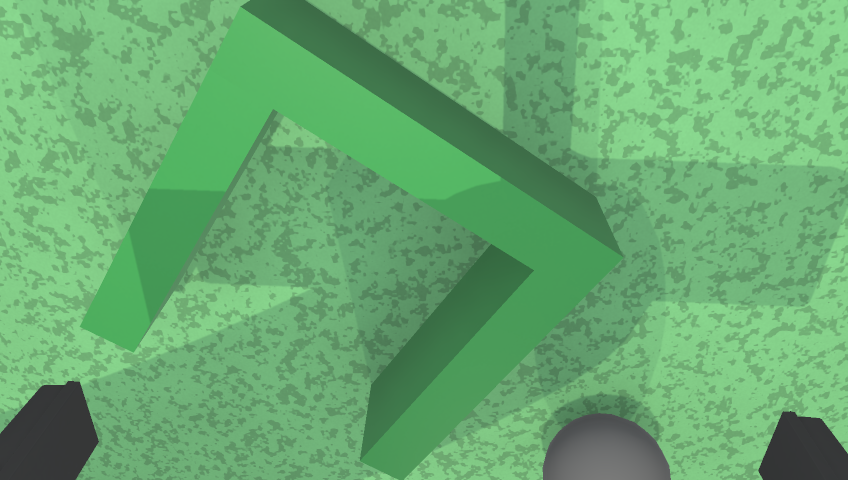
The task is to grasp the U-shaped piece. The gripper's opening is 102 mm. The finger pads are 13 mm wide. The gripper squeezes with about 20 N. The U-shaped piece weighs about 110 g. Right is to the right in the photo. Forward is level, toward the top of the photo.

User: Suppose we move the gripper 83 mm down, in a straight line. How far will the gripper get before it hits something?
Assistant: About 59 mm

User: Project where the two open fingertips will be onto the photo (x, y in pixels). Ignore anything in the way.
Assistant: (243, 182) and (631, 196)

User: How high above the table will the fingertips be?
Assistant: 8 mm

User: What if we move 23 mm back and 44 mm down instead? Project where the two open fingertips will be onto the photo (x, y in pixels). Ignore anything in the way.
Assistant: (210, 345) and (656, 364)

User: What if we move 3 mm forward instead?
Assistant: (86, 398) and (773, 428)
